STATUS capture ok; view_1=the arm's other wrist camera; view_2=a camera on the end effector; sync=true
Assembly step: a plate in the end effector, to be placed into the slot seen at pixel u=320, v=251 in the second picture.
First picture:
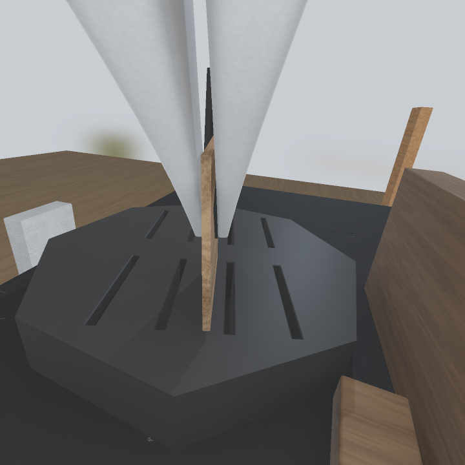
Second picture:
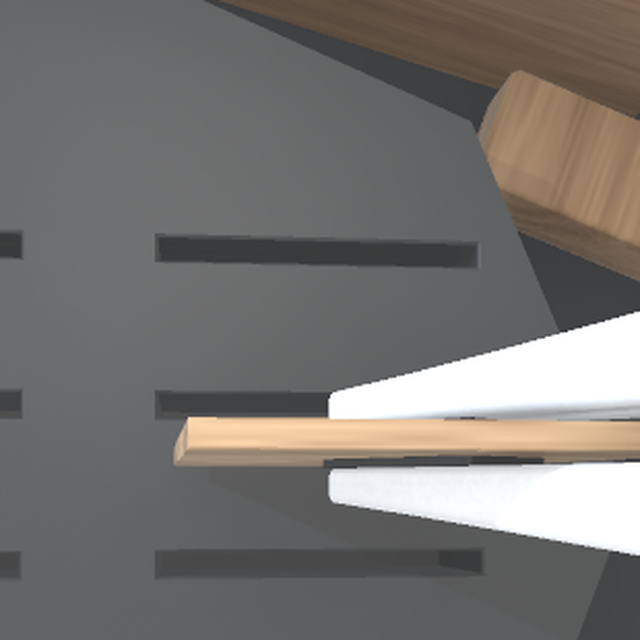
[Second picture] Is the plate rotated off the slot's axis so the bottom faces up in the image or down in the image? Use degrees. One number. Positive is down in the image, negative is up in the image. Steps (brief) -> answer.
Bottom at (337, 457)
50 mm back along its center line: (422, 444)
If it were straight, that would be at (410, 427)
The difference has a component of 16.2 px down in the image
At about 8.19 px/mm, that's 16.2 / 8.19 = 2.0 mm
Its back end leans asin(2.0 / 50) = 2° that way, so its bottom points up in the image
Answer: -2
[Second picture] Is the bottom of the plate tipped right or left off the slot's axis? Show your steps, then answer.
Bottom at (337, 457)
50 mm back along its center line: (422, 444)
If it were straight, that would be at (410, 427)
The difference has a component of 12.4 px right
At about 8.06 px/mm, that's 12.4 / 8.06 = 1.5 mm
Its back end leans asin(1.5 / 50) = 2° that way, so its bottom points left
Answer: Left
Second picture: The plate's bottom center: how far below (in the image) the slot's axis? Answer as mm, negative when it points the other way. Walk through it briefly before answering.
Bottom at (337, 457), slot at (320, 251)
Gap along the axis ≈ 3.0 mm
Pushed straight in, it lands at (334, 458)
Its miss has a component of 206.2 px down in the image
Scale that way ≈ 5.43 px/mm
Offset = 206.2 / 5.43 = 38.0 mm
Answer: 38.0
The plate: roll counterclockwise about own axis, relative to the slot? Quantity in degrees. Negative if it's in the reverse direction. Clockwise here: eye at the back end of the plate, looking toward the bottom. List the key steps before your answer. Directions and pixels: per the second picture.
Across its bottom, its midline runs from (337, 448) to (337, 465)
Matched to the slot, that would run from (337, 448) to (337, 465)
So it's rolled about 0°
Answer: 0
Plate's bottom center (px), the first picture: (211, 287)
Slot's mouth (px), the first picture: (284, 294)
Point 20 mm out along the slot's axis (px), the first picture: (291, 261)
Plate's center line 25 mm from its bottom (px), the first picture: (211, 243)
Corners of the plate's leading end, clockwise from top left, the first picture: (212, 257), (217, 257), (210, 331), (202, 331)
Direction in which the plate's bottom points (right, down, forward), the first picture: [-0.04, 0.90, 0.44]
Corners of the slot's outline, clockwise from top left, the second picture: (157, 236), (478, 244), (478, 266), (157, 259)
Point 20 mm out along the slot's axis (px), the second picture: (340, 213)
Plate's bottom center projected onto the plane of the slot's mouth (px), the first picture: (211, 292)
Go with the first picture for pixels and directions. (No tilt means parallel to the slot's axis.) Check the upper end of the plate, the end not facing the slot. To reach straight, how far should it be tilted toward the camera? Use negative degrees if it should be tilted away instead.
-2°
